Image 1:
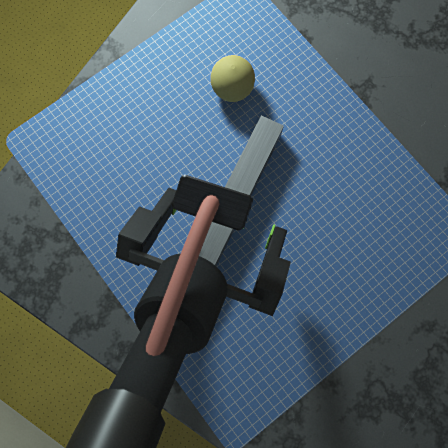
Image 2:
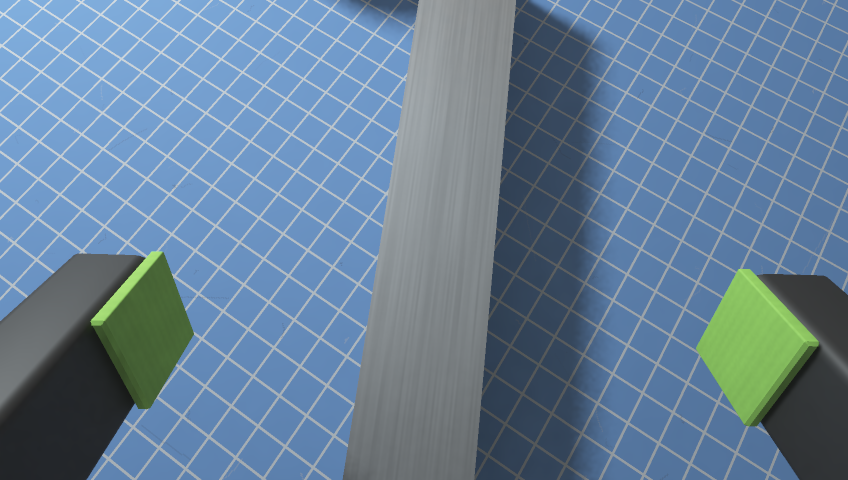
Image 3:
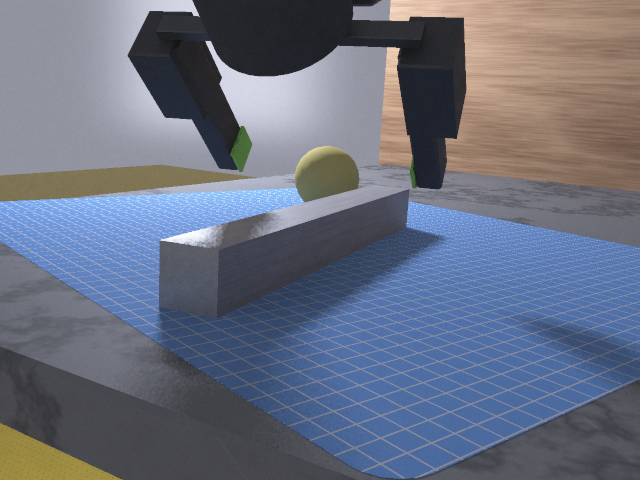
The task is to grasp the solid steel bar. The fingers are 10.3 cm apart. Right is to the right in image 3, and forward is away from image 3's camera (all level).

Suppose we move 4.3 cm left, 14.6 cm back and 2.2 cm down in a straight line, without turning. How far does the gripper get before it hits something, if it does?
All the way
